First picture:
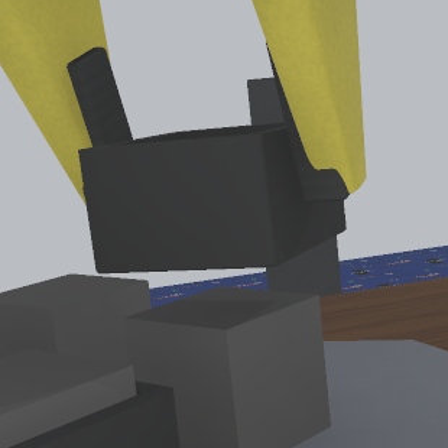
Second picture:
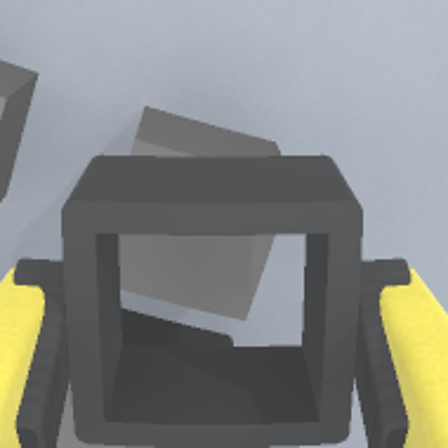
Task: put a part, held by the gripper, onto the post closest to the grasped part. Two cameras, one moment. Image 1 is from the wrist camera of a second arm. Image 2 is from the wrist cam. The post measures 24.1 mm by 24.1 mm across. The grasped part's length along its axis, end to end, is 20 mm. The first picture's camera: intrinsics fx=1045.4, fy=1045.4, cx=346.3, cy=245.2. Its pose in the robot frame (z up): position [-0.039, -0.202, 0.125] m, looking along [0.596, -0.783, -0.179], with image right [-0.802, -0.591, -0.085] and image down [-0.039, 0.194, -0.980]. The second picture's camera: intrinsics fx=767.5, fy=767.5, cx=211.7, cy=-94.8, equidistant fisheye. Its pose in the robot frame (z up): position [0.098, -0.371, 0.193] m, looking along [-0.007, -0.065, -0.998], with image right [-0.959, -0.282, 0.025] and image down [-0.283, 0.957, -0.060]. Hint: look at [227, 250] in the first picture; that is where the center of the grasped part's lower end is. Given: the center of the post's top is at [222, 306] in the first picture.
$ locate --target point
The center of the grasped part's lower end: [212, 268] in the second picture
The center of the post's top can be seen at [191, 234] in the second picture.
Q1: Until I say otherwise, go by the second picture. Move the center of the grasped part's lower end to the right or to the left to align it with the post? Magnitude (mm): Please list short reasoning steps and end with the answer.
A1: Leading end at [212, 268], post at [191, 234]
Gap along the axis ≈ 10.1 mm
Pushed straight on, it lands at [210, 242]
Its miss has a component of 18.6 px to the right
Scale that way ≈ 6.76 px/mm
Offset = 18.6 / 6.76 = 2.8 mm
So: left, 2.8 mm
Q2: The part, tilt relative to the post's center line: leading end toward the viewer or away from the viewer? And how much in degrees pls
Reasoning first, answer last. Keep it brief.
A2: If it were straight, the part would be seen about 24° from end-on
It's seen about 23° from end-on
Its tail end leans 24 - 23 = 1° toward the viewer, so its leading end points away from the viewer
So: away, 1°
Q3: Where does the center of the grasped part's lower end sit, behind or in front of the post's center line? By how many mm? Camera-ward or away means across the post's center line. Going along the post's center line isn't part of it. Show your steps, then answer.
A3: The second picture: leading end at [212, 268], post at [191, 234]
The first picture: leading end at [227, 250], post at [222, 306]
Let g be the gap along the axis, d the offset away from the second picture's camera, and s the offset to the right in the second picture
s ≈ 2.8 mm
In the second picture it looks 4.7 mm out along the axis: 0.36 g + 0.93 d - 0.03 s = 4.7
In the first picture it looks 9.3 mm out along the axis: 0.97 g - 0.2 d - 0.1 s = 9.3
Solving: g = 10.1 mm, d = 1.2 mm
So: behind, 1.2 mm
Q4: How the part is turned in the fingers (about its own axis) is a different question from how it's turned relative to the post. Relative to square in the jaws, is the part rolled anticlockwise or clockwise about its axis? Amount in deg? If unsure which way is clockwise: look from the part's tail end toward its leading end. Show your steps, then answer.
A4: Across its leading end, its midline runs from [92, 265] to [331, 265]
Square in the fingers, that would run from [92, 265] to [331, 265]
So it's rolled about 0°
So: 0°
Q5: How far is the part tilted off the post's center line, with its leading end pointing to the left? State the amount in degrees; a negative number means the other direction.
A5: -1
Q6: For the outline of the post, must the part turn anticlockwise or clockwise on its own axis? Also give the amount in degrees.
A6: clockwise, 16°
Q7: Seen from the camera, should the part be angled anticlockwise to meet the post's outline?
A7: No
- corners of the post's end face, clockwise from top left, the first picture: [123, 317], [219, 286], [318, 294], [225, 330]
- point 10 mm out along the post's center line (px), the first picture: [216, 250]
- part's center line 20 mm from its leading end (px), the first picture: [212, 133]
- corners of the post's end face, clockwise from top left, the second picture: [134, 138], [293, 181], [245, 321], [93, 281]
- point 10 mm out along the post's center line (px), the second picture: [191, 260]
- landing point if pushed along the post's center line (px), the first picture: [233, 308]
